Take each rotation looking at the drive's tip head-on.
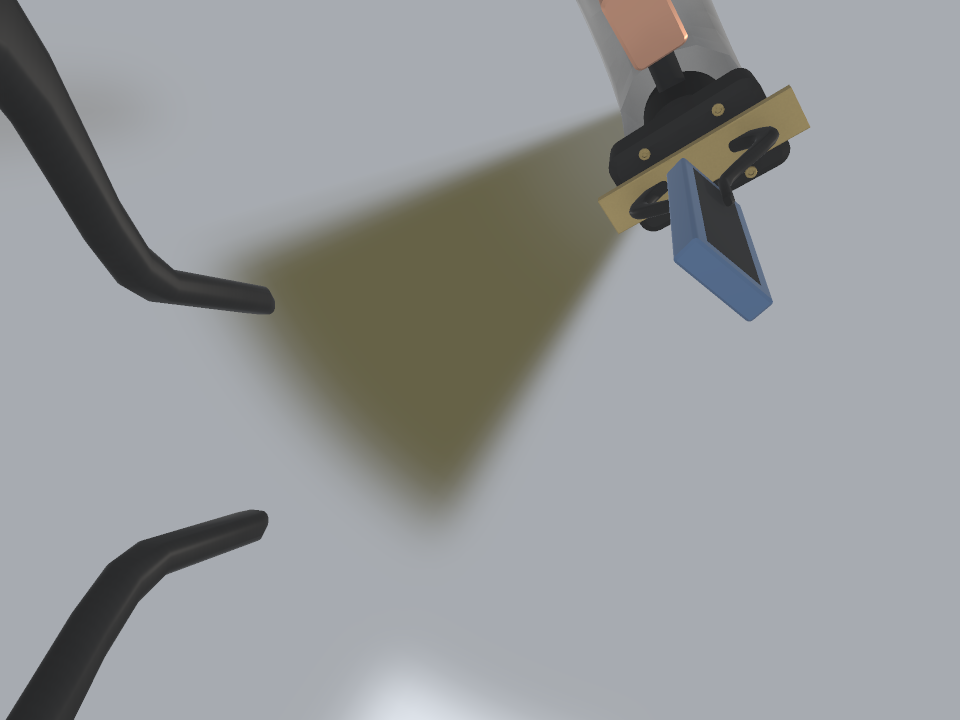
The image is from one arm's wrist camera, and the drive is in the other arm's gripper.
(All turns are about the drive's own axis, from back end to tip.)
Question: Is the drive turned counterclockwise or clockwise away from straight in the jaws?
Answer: Counterclockwise
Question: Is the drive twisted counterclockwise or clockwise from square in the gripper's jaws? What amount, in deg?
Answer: Counterclockwise, 18.2°
